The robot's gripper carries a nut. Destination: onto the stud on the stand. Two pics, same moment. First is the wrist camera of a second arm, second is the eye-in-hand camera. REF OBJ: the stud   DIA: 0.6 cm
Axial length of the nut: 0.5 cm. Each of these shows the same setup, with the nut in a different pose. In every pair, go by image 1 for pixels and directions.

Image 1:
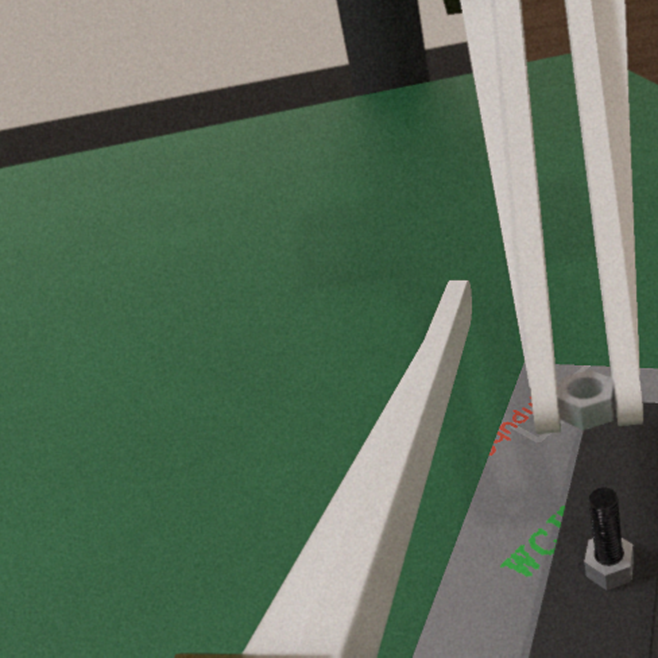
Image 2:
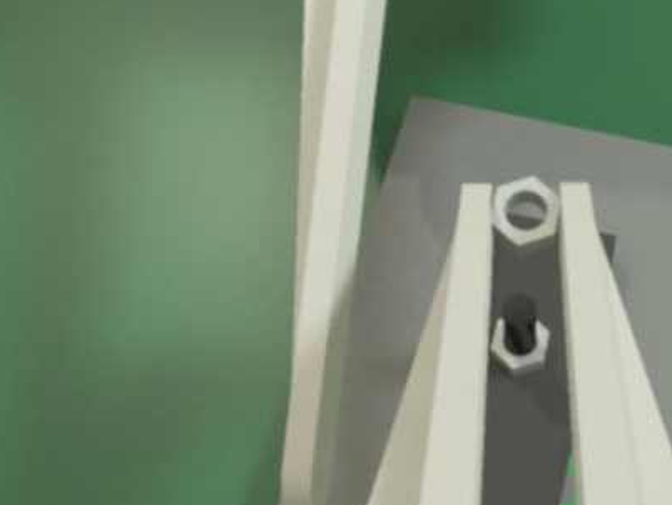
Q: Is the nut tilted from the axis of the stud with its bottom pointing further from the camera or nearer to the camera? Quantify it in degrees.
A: Nearer, 3°

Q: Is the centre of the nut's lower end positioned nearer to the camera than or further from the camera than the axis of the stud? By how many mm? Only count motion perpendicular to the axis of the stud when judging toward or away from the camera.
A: Nearer, 4 mm

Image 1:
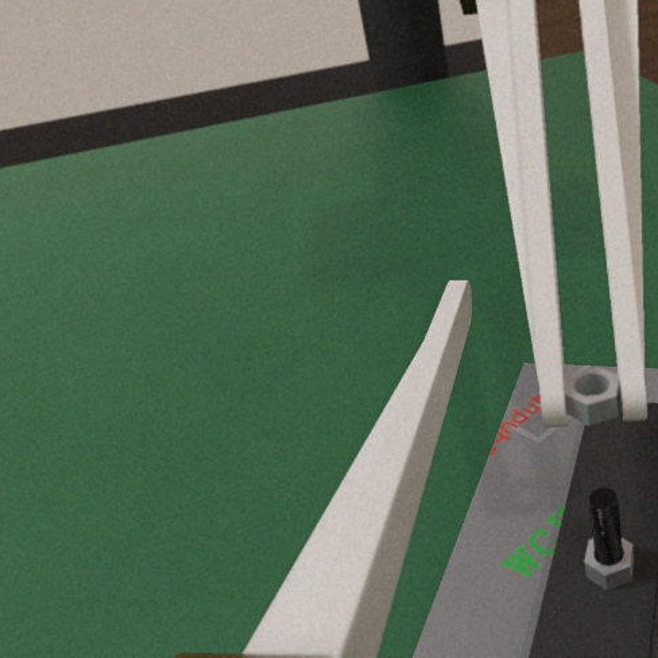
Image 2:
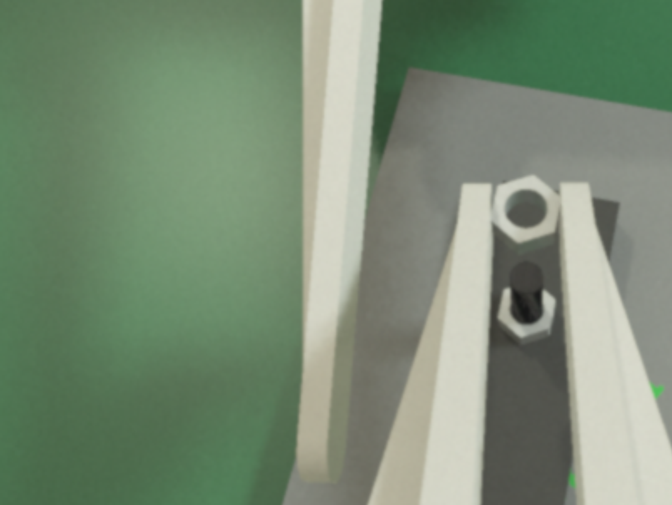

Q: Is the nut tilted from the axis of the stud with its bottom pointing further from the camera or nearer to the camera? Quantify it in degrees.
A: 0°

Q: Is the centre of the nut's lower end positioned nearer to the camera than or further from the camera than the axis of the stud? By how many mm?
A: 0 mm

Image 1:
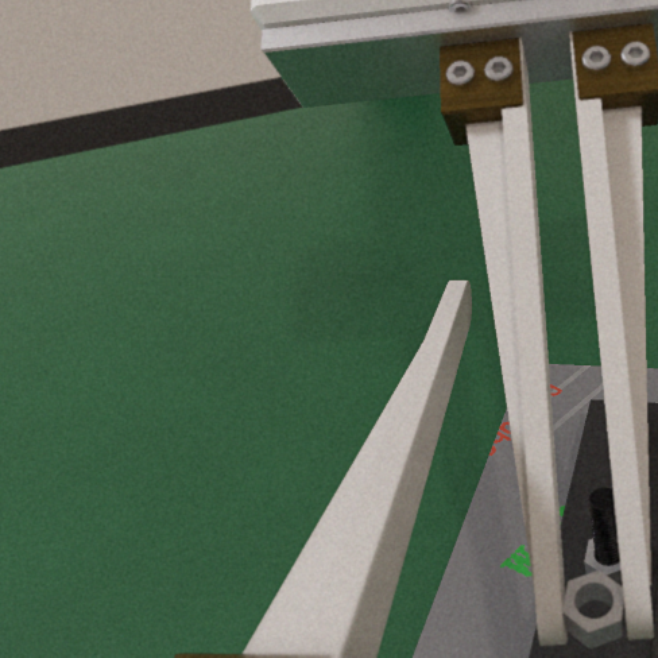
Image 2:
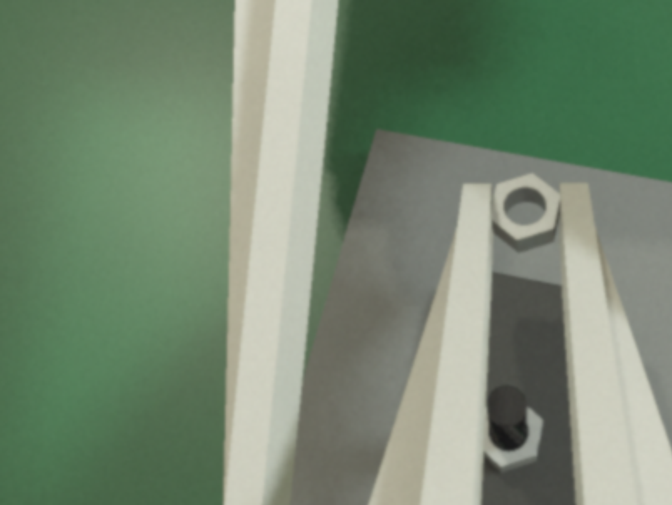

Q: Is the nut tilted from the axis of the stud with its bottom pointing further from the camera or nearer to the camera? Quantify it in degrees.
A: Further, 3°

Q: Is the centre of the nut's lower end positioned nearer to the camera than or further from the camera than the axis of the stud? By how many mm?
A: Nearer, 27 mm

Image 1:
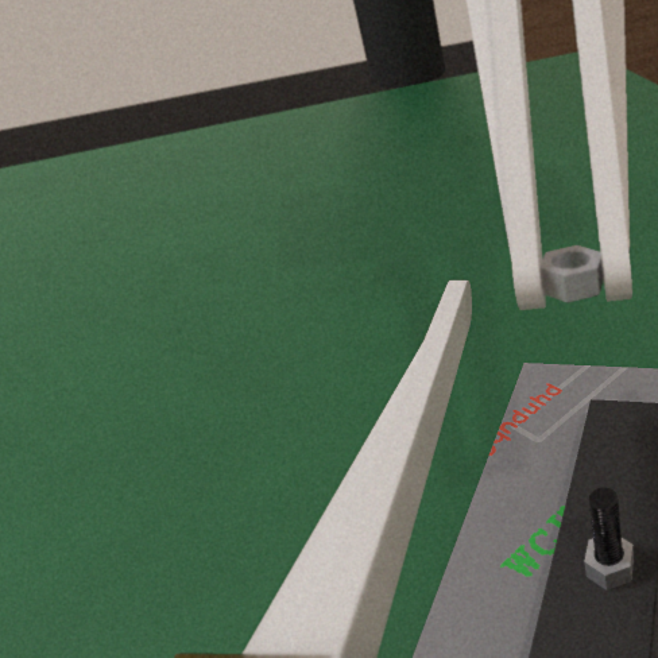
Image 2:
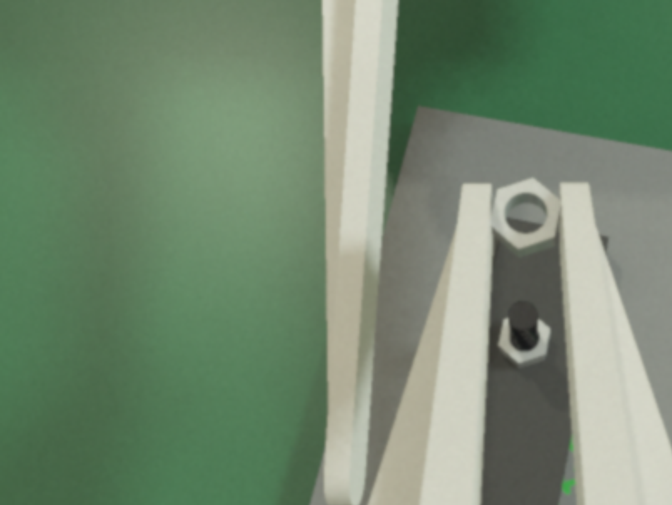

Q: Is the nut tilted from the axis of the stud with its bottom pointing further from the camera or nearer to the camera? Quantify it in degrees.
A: Nearer, 3°

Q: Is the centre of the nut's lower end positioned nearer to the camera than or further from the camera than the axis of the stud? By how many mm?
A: 0 mm
